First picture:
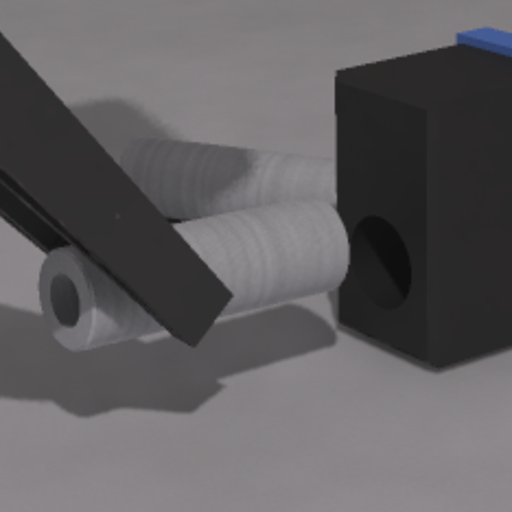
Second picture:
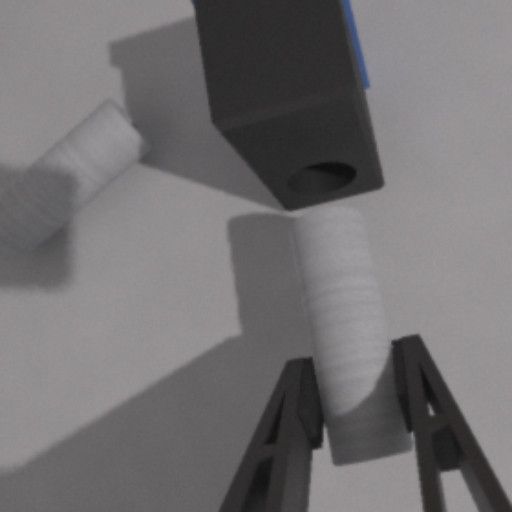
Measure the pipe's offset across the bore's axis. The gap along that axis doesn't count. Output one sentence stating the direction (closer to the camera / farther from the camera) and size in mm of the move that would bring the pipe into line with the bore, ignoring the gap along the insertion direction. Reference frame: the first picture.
Move it 2.7 mm farther from the camera.
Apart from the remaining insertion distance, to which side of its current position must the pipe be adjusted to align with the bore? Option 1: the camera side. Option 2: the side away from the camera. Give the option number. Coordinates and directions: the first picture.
2
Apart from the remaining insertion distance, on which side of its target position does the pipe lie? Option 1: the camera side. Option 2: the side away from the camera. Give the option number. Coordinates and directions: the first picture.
1
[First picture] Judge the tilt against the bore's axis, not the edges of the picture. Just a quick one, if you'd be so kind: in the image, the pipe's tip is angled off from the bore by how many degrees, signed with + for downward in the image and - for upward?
+2°
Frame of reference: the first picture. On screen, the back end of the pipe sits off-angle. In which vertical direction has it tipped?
Up
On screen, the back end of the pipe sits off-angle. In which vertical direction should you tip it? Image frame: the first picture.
Down
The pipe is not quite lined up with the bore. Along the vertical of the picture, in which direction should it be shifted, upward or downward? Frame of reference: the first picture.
Downward
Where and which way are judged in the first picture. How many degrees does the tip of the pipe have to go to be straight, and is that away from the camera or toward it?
2°, toward the camera
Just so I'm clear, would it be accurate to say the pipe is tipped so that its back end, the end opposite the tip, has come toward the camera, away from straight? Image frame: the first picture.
Yes
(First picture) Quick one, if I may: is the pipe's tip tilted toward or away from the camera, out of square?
Away
